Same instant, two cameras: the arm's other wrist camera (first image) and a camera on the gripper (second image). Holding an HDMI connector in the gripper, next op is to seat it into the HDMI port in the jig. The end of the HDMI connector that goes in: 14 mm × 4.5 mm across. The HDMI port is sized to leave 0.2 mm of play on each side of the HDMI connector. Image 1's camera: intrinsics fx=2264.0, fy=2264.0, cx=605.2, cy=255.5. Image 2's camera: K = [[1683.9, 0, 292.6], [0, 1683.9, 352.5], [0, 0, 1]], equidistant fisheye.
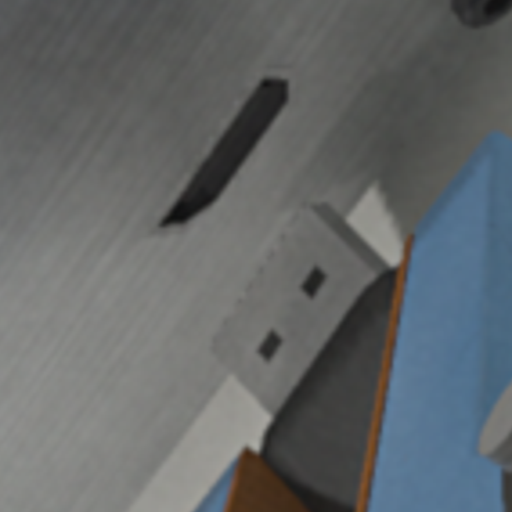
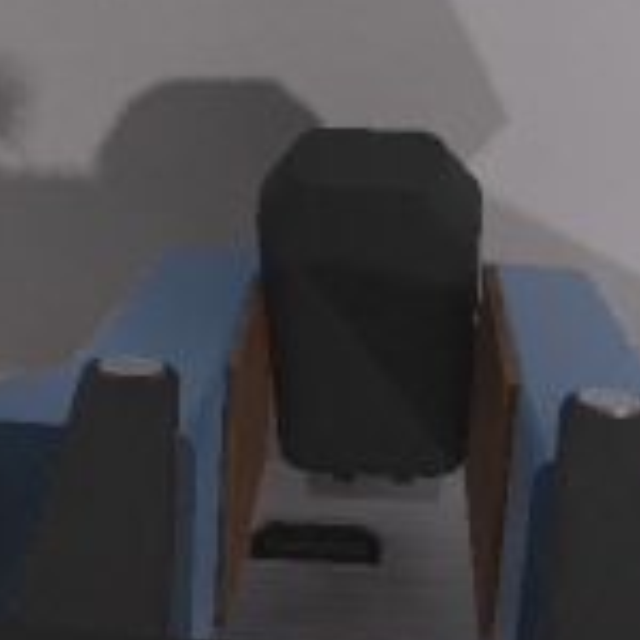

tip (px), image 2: (375, 483)
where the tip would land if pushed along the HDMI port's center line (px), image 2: (372, 514)
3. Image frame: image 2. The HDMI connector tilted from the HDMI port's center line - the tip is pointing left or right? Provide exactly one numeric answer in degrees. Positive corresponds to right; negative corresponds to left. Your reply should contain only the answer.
3
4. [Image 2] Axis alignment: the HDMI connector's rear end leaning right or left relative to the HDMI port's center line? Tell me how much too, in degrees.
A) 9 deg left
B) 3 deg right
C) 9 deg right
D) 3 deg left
D
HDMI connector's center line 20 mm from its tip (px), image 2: (373, 371)
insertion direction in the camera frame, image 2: [0.00, 0.61, 0.80]
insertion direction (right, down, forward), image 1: [-0.65, -0.70, 0.32]
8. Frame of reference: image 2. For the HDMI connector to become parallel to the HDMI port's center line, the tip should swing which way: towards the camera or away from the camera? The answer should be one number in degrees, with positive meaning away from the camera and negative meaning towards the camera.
0
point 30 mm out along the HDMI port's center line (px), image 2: (320, 379)
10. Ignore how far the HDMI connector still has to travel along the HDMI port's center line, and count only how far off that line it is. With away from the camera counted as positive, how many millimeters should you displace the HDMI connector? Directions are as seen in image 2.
-4 mm
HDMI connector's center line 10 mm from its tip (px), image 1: (360, 364)
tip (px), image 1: (273, 273)
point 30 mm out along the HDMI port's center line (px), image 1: (494, 455)
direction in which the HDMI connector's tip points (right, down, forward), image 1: [-0.68, -0.66, 0.33]
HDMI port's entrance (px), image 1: (230, 152)
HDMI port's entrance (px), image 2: (315, 542)
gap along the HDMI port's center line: 6 mm
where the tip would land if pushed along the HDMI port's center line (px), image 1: (221, 212)
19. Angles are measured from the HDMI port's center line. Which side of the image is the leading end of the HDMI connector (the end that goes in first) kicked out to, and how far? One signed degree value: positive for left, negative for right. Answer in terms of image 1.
3°
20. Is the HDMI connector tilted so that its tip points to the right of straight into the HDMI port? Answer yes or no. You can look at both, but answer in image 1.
no
